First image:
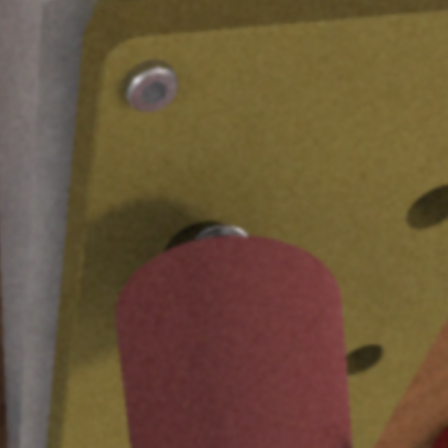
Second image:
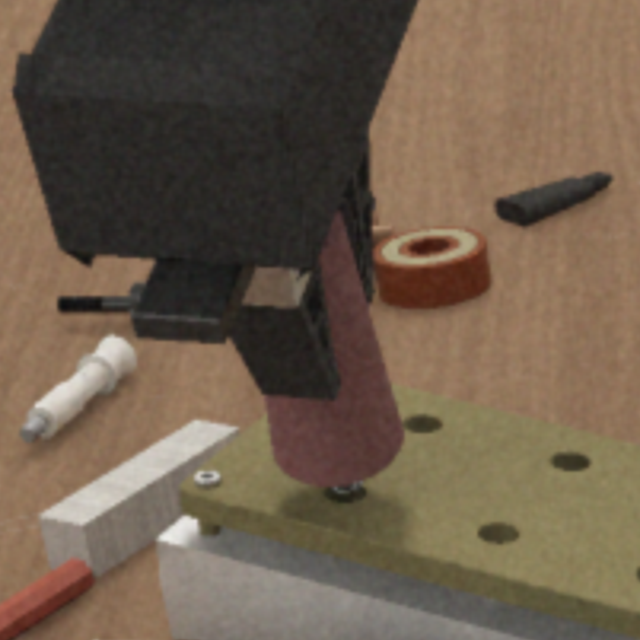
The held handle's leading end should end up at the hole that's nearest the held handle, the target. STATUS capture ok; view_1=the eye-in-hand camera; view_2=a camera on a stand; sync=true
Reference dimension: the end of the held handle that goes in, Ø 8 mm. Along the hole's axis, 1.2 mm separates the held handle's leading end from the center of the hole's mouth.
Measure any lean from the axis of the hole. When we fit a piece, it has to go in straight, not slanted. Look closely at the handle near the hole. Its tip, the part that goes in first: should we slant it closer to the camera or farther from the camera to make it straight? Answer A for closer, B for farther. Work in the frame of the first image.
A

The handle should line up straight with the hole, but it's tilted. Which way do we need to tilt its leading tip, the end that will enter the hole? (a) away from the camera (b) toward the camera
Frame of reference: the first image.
b

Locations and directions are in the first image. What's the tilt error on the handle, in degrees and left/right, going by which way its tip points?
15.0° right

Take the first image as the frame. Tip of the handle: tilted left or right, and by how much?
Right by 15.0°
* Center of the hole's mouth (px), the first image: (197, 246)
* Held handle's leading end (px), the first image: (221, 244)
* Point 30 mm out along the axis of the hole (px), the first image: (284, 432)
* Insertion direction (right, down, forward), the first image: [-0.36, -0.83, 0.43]
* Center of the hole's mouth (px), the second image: (345, 492)
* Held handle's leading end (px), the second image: (346, 480)
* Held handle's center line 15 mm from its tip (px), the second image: (335, 429)
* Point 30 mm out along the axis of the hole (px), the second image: (343, 365)
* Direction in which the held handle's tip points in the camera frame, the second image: [0.07, 0.61, 0.79]
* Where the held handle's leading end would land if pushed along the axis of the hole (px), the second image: (347, 485)
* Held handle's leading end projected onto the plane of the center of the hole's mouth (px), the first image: (218, 237)
